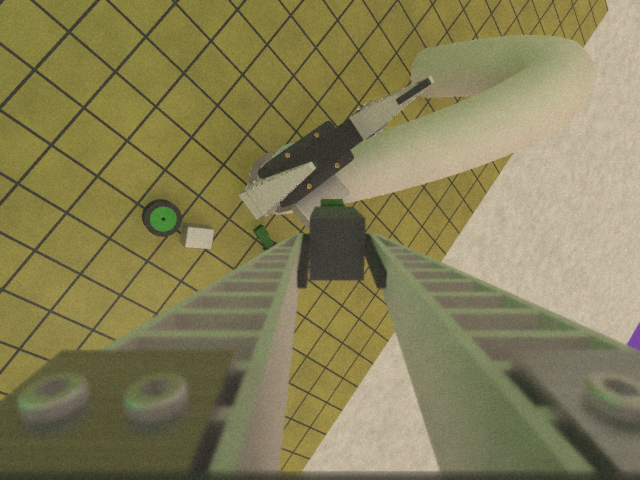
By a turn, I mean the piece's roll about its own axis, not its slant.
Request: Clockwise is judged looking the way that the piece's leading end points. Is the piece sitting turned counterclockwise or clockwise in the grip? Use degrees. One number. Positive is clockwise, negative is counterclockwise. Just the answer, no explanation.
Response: 0
